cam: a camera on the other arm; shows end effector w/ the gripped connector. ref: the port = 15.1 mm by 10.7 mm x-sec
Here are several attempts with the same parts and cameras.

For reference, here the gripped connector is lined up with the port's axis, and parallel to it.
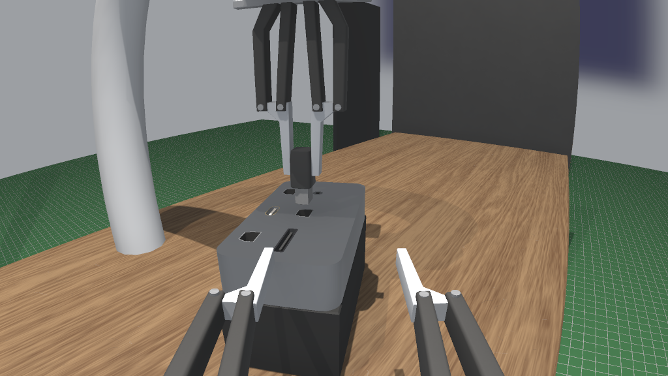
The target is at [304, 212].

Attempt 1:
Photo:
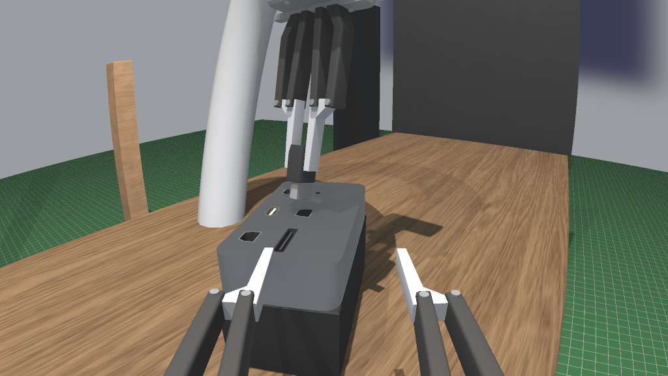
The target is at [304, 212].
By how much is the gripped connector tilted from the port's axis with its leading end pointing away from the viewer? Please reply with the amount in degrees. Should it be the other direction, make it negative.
-11

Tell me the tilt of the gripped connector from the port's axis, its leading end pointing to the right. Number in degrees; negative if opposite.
-7

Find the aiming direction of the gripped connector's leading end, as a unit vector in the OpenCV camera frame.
[-0.10, 0.99, 0.10]

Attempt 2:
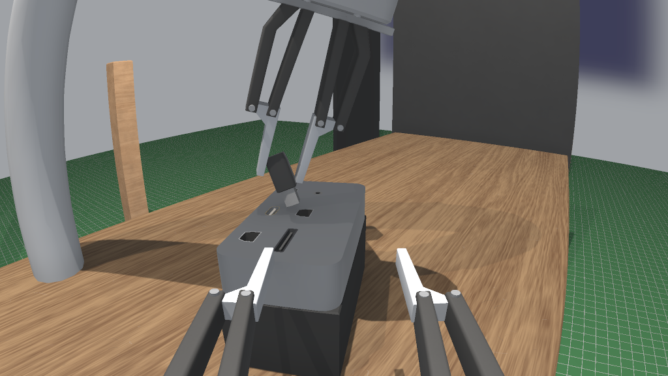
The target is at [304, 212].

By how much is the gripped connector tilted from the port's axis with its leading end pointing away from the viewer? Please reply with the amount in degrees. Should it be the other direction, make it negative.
-9

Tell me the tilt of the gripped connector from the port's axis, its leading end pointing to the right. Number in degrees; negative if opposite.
19

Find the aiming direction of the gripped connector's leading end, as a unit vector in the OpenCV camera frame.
[0.34, 0.92, 0.17]

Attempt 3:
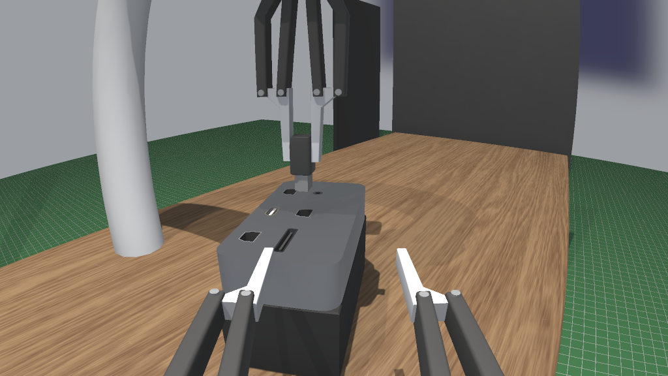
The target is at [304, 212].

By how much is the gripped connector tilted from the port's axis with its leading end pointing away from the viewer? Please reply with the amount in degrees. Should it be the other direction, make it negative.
0

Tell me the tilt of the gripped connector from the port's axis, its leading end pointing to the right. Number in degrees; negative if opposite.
0

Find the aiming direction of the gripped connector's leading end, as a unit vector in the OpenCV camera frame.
[0.00, 0.95, 0.30]

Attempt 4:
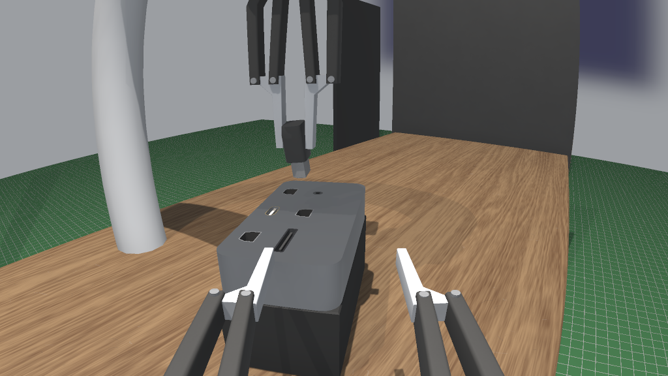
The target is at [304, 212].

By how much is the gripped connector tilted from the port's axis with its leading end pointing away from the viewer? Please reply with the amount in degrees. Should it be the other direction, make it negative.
6

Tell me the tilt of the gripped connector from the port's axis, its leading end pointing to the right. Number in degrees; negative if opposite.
8

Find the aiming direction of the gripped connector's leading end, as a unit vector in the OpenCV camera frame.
[0.13, 0.90, 0.41]

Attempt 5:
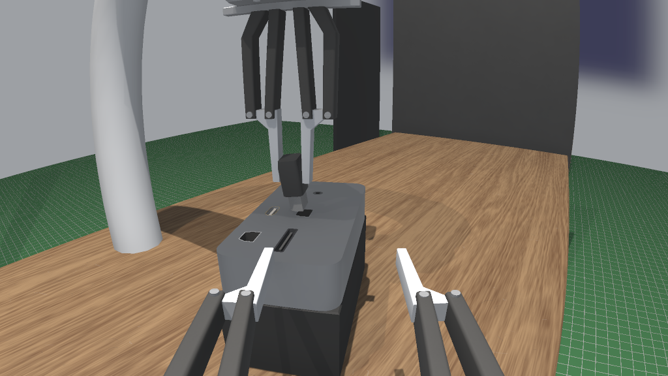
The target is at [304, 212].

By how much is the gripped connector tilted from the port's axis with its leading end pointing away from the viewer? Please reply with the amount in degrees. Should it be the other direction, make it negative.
5

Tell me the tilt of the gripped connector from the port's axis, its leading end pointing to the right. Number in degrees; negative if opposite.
8

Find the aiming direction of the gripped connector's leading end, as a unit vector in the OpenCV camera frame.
[0.14, 0.91, 0.39]

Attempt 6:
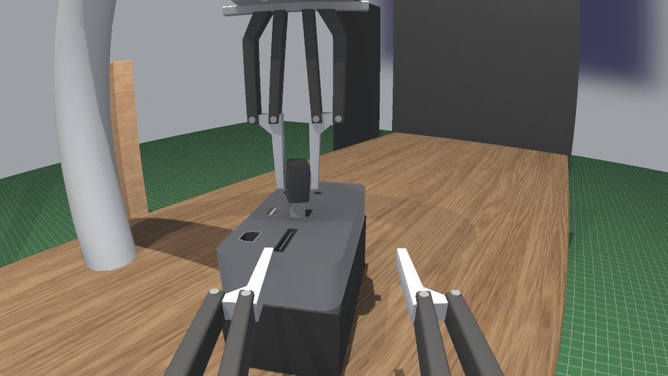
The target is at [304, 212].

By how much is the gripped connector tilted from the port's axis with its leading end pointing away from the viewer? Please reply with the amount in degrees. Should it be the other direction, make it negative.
5

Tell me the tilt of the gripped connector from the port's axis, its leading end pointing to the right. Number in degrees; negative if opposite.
-4

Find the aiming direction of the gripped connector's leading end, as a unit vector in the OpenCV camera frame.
[-0.07, 0.92, 0.38]

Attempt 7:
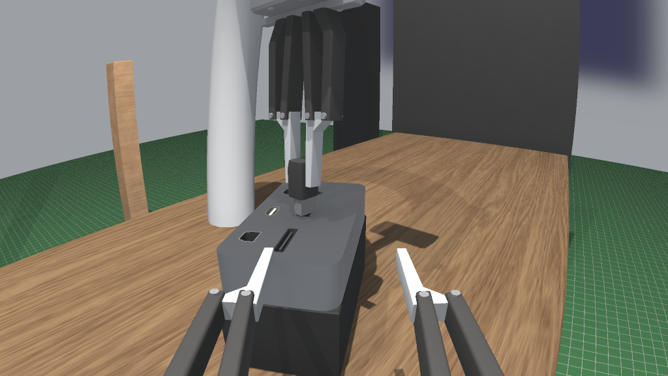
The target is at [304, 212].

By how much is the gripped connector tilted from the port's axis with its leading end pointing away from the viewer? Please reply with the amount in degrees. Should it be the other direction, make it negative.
0

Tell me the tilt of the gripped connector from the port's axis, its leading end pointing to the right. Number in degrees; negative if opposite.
0

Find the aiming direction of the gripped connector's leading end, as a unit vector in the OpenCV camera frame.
[0.00, 0.95, 0.30]
